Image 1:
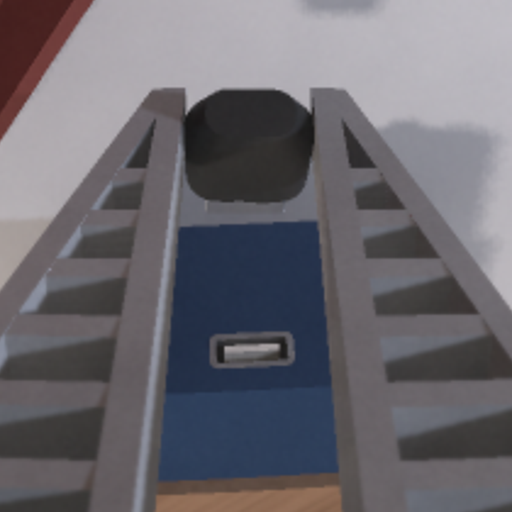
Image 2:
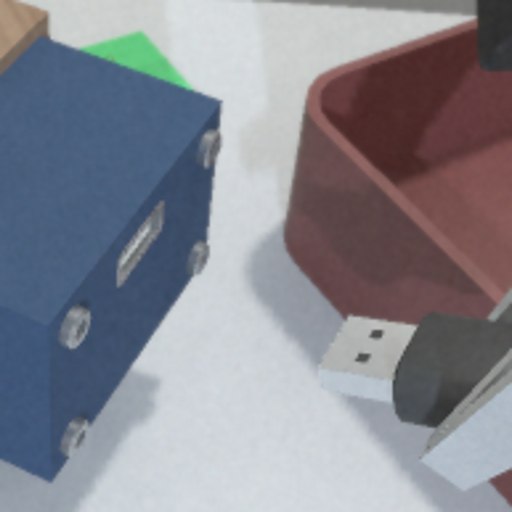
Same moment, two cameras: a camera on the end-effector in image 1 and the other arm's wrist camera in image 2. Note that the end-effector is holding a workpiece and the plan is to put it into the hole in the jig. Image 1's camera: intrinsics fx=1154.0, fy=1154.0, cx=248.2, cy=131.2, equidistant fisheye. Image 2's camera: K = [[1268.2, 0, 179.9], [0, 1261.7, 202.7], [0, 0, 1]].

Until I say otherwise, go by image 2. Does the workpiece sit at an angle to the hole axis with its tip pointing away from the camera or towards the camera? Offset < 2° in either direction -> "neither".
Away

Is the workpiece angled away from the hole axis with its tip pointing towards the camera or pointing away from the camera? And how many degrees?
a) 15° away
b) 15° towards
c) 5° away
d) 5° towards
a

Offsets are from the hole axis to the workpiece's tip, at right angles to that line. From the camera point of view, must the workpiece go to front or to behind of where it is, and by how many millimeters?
To front, 6 mm

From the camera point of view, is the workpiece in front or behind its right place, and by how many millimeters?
Behind, 6 mm

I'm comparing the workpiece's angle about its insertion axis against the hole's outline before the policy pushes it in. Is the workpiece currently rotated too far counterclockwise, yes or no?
No.

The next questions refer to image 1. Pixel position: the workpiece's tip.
(244,200)

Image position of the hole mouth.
(251,349)

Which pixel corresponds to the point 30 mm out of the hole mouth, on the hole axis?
(252,242)

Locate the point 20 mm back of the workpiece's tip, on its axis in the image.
(248,148)

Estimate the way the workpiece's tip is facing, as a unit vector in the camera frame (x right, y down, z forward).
[-0.03, 0.41, 0.91]

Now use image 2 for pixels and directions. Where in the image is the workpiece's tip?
(335,351)

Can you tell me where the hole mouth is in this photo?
(140,243)

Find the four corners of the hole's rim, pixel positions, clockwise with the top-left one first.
(160,206), (158,229), (120,281), (121,258)

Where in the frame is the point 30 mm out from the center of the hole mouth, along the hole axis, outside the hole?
(329,319)

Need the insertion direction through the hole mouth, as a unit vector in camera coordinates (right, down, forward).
[-0.89, -0.35, 0.28]

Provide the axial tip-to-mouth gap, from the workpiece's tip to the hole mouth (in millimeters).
32

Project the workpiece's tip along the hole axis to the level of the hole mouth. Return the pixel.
(141,272)

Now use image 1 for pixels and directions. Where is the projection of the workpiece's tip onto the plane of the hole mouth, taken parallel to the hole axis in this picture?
(244,316)
